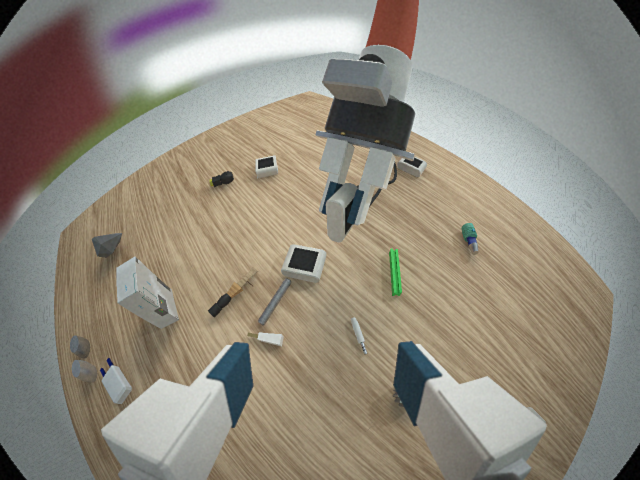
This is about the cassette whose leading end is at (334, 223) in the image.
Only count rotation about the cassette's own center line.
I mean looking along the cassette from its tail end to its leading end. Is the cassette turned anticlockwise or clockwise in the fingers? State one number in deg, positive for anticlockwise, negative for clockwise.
-6
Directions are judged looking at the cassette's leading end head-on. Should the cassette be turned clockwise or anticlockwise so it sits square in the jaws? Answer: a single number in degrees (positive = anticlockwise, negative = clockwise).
-6
